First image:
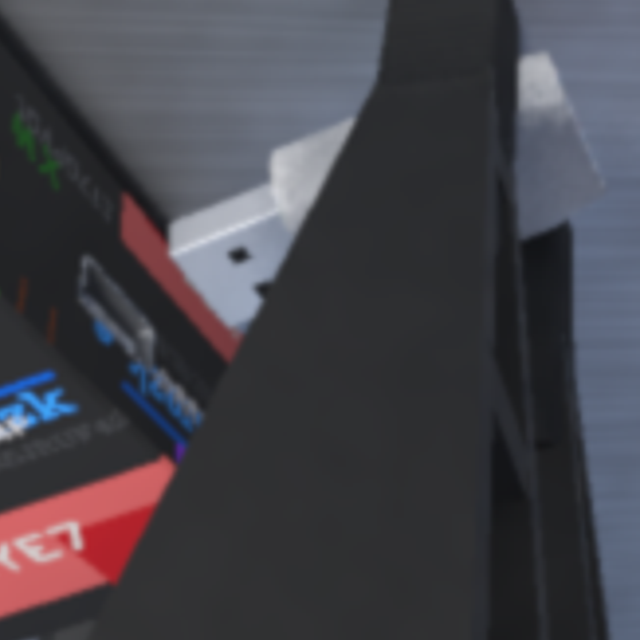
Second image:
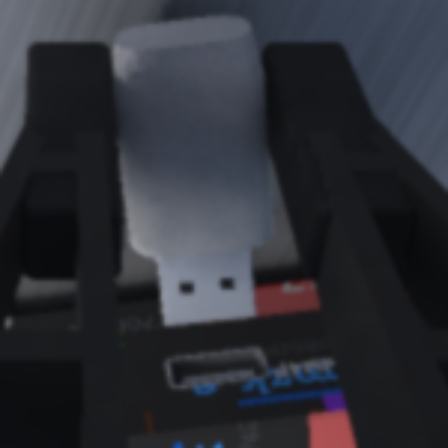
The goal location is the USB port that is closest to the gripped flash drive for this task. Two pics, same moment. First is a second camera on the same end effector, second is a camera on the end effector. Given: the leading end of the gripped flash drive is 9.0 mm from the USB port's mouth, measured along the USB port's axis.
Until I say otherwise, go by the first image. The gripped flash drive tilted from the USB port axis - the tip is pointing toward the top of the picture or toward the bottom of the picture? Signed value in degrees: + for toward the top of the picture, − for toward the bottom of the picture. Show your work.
Tip at (198, 277)
30 mm back along its center line: (479, 163)
If it were straight, that would be at (483, 176)
The difference has a component of 12.6 px toward the top of the picture
At about 10.43 px/mm, that's 12.6 / 10.43 = 1.2 mm
Its tail end leans asin(1.2 / 30) = 2° that way, so its tip points toward the bottom of the picture
So: -2
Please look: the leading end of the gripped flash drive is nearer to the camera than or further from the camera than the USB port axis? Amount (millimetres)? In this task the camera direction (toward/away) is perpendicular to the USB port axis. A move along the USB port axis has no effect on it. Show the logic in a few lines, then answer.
The first image: tip at (198, 277), USB port at (118, 315)
The second image: tip at (208, 312), USB port at (216, 368)
Let g be the gap along the axis, d the offset away from the first image's camera, and s the offset downward in the first image
s ≈ -0.9 mm
In the first image it looks 8.2 mm out along the axis: 0.91 g + 0.42 d = 8.2
In the second image it looks -0.6 mm across the axis (right is positive): 0.62 d + 0.79 s = -0.6
Solving: g = 8.9 mm, d = 0.2 mm
So: further, 0.2 mm
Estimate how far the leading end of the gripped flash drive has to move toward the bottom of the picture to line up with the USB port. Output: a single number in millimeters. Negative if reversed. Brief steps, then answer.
Tip at (198, 277), USB port at (118, 315)
Gap along the axis ≈ 9.0 mm
Pushed straight in, it lands at (116, 306)
Its miss has a component of 9.2 px toward the top of the picture
Scale that way ≈ 10.1 px/mm
Offset = 9.2 / 10.1 = 0.9 mm
So: 0.9
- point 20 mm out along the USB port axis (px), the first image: (303, 249)
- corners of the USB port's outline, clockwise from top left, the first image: (86, 257), (152, 329), (150, 371), (81, 299)
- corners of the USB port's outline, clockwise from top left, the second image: (168, 360), (259, 349), (267, 375), (173, 387)
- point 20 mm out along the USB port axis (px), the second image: (207, 247)
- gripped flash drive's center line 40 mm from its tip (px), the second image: (182, 33)
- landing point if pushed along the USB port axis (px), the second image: (212, 364)
